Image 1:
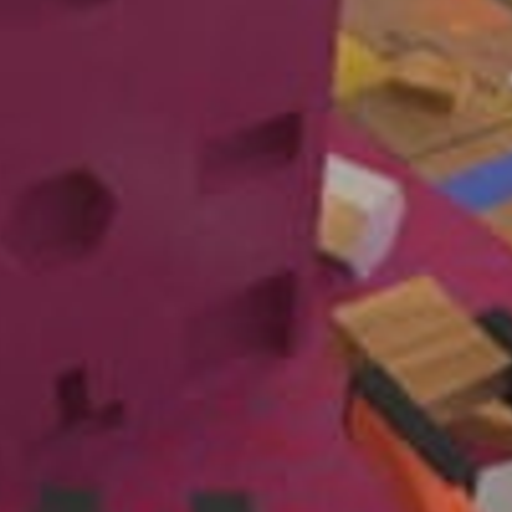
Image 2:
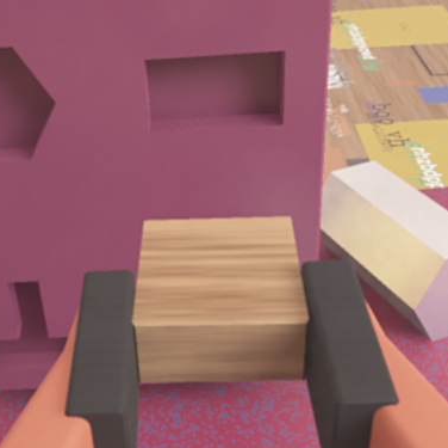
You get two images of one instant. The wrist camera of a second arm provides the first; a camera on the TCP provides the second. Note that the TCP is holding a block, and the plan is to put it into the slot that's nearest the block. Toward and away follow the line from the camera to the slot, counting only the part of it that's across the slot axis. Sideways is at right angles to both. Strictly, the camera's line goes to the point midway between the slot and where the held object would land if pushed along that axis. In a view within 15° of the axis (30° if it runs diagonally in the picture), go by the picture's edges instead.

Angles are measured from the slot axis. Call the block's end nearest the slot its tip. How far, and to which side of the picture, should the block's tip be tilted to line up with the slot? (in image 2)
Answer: 2° to the left
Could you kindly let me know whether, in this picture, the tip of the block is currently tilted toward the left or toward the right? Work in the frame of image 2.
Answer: The tip is tilted toward the right.
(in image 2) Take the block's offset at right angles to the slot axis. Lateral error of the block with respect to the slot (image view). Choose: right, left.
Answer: Left
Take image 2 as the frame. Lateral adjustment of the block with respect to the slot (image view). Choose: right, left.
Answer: Right
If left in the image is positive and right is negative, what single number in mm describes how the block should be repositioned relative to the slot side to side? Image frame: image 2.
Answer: -3.0 mm
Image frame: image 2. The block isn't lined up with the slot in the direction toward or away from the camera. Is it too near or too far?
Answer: Too far
